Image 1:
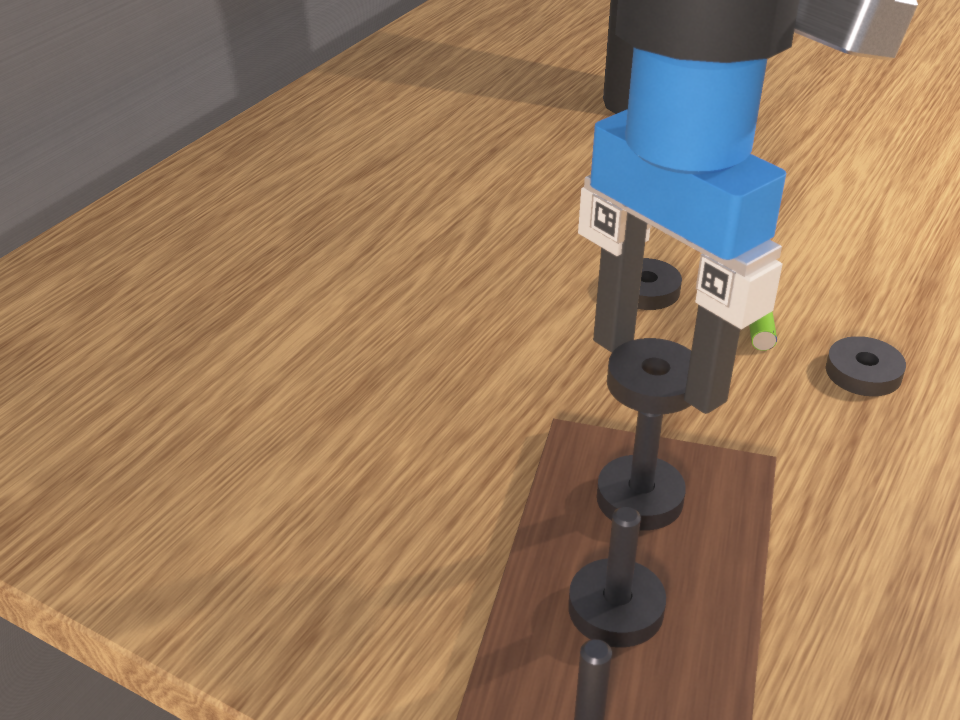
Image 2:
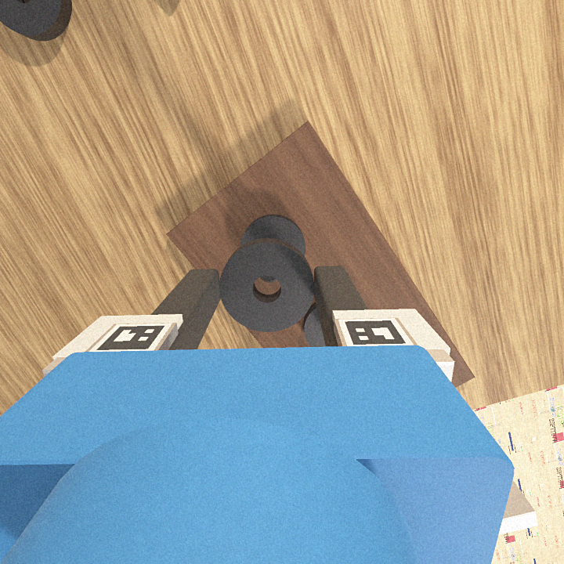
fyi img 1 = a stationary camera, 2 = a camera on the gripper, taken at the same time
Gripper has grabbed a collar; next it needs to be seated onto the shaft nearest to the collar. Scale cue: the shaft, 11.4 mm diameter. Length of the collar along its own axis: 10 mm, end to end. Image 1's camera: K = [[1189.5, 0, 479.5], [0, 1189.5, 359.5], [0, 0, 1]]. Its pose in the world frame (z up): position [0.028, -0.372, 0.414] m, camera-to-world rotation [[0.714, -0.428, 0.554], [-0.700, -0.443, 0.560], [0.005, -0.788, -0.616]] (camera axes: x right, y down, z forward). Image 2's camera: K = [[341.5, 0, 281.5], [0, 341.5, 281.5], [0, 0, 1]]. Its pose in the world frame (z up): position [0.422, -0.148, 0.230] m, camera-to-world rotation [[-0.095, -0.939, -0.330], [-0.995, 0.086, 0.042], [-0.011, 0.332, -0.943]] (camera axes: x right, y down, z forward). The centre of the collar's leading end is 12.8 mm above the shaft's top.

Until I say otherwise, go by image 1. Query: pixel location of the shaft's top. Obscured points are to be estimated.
(651, 406)
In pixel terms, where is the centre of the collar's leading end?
(653, 384)
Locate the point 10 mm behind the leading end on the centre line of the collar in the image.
(655, 366)
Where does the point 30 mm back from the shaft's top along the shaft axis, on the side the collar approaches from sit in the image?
(657, 353)
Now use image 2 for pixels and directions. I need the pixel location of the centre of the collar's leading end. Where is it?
(267, 281)
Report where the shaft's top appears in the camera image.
(269, 273)
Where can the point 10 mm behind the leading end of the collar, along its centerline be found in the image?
(266, 289)
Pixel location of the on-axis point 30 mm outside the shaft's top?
(266, 295)
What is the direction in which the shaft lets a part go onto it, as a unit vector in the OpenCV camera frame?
[0.01, -0.33, 0.94]
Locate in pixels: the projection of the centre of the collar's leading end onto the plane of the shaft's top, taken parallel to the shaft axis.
(269, 273)
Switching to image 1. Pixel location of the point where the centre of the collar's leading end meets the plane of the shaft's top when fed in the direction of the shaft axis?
(650, 406)
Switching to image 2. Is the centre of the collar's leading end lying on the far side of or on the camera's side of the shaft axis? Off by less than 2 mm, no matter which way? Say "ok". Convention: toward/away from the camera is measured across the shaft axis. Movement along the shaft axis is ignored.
ok
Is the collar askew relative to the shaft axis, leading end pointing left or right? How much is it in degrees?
0°
